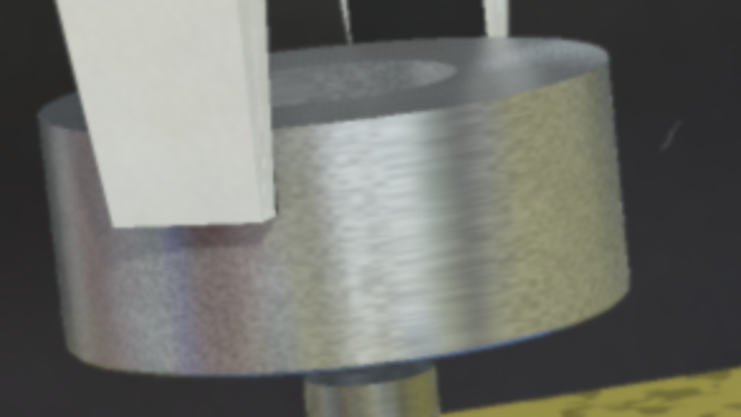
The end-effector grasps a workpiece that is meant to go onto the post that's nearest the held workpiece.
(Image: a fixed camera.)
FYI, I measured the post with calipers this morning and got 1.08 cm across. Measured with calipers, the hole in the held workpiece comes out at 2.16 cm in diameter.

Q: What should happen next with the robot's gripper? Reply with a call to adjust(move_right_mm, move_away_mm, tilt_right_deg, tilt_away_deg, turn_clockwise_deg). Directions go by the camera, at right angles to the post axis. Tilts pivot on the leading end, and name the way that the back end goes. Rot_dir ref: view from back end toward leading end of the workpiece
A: adjust(1.2, -0.5, 0, 0, 0)
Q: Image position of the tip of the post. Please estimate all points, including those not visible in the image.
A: [368, 362]
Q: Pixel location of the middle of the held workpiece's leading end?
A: [348, 314]
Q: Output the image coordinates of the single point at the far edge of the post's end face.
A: [366, 351]
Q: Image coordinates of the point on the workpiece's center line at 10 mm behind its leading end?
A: [335, 193]
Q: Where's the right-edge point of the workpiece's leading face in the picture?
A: [628, 284]
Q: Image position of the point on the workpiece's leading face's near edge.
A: [353, 369]
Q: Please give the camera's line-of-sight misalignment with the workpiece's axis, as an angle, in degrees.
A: 79
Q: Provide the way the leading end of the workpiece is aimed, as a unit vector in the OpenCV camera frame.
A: [0.10, 0.97, 0.20]
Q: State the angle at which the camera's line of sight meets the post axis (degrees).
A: 79
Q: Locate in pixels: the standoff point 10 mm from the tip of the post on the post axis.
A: [355, 241]
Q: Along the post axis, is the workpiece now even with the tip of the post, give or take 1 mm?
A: no
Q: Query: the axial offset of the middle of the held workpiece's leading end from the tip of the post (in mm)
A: 4.0
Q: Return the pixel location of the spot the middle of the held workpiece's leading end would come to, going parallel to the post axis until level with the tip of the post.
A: [353, 362]
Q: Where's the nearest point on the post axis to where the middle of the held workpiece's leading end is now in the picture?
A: [362, 314]
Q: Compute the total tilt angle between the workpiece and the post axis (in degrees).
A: 0
